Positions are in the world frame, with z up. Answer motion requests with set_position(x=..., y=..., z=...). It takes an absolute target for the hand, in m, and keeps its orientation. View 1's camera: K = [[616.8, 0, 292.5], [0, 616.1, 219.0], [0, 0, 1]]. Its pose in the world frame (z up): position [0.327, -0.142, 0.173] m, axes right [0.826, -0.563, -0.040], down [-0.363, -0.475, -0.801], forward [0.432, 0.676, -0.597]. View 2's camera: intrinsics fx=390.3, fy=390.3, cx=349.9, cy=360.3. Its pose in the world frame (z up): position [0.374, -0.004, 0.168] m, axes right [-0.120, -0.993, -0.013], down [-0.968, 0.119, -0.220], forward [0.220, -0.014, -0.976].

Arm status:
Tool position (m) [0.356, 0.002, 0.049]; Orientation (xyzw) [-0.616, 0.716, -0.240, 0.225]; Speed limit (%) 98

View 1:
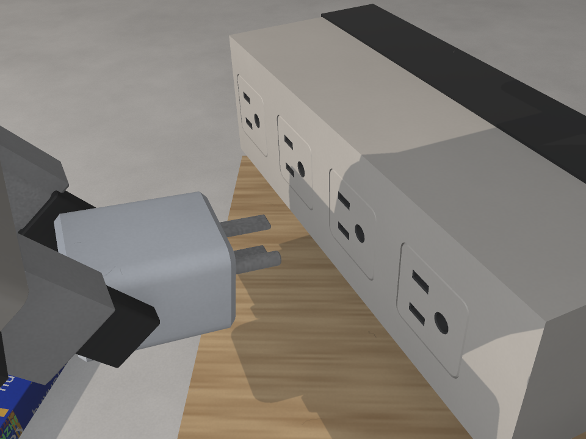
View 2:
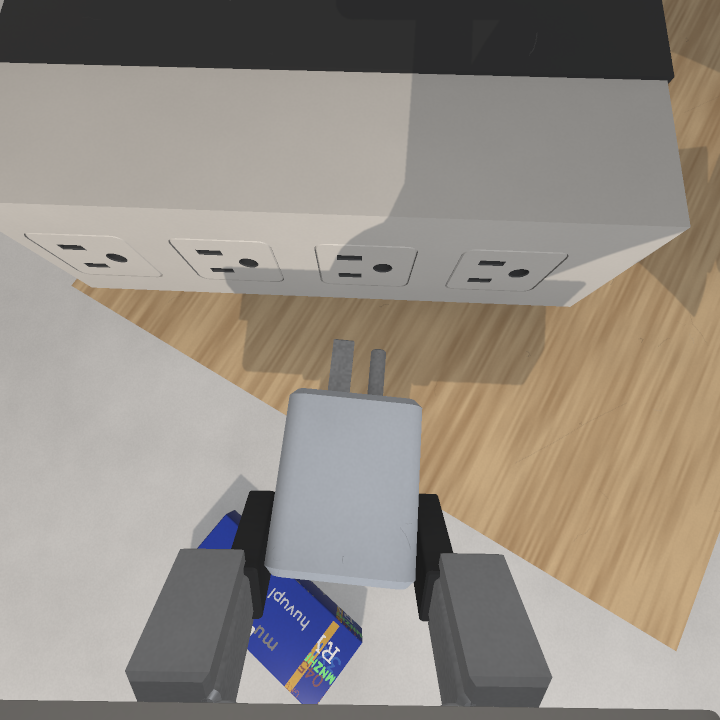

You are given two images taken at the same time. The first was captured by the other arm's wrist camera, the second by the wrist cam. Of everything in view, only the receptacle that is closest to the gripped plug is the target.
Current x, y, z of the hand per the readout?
[0.356, 0.002, 0.049]
